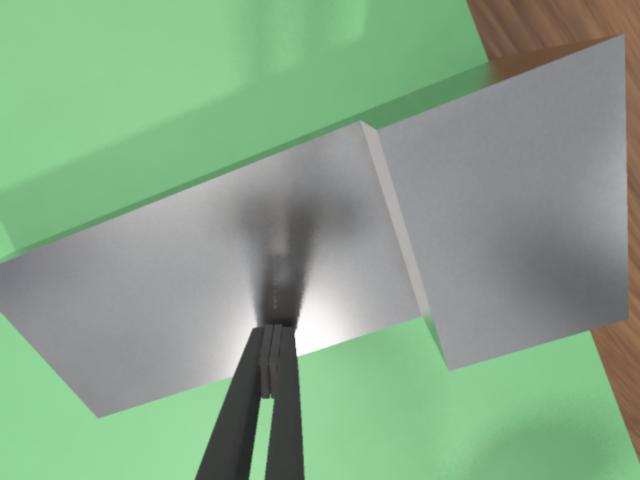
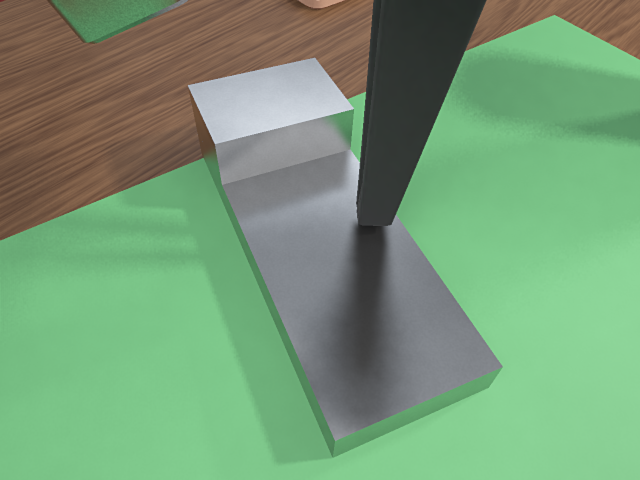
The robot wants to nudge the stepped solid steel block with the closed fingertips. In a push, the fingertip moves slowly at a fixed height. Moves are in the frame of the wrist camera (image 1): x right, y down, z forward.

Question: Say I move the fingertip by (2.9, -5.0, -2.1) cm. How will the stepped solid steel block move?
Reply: It slides along with almost no turn.
